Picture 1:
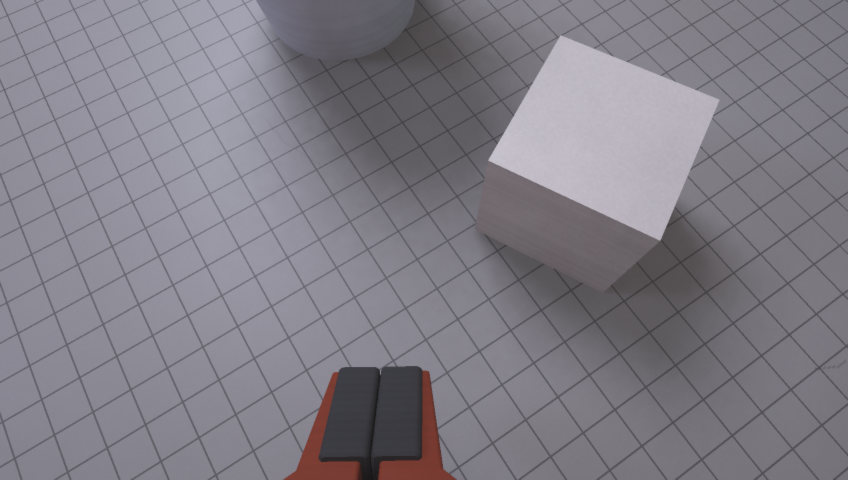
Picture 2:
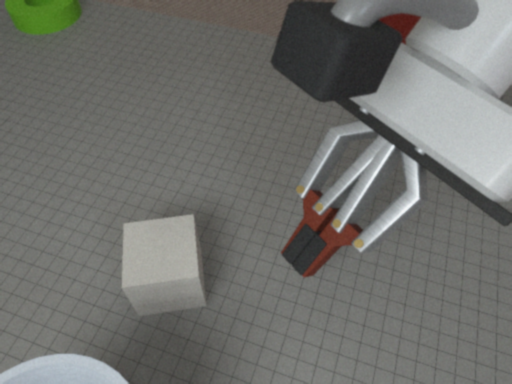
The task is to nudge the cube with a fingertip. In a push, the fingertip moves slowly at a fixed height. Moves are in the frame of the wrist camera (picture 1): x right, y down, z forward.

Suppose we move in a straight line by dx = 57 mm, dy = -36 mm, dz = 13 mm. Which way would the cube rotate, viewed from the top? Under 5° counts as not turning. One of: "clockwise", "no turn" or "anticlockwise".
anticlockwise

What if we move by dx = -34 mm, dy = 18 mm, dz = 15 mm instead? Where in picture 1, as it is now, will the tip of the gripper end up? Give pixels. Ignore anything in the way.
[243, 455]

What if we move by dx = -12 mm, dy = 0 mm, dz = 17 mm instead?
[336, 373]

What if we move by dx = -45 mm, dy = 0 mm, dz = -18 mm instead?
[112, 425]
